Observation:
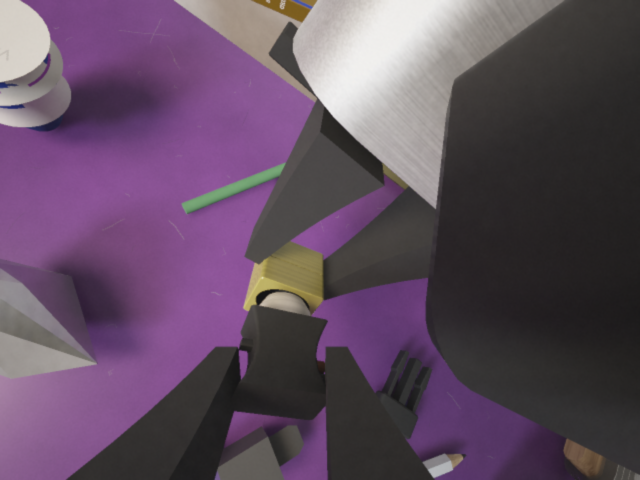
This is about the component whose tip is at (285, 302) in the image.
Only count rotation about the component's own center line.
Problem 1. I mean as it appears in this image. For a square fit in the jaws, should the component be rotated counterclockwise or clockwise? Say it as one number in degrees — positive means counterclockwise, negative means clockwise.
21.4
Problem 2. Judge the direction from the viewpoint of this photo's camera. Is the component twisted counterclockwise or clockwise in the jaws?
clockwise
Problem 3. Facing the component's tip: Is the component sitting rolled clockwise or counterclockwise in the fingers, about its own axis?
counterclockwise
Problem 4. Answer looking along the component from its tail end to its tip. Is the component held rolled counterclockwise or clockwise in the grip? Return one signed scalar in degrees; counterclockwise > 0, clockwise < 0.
-21.4
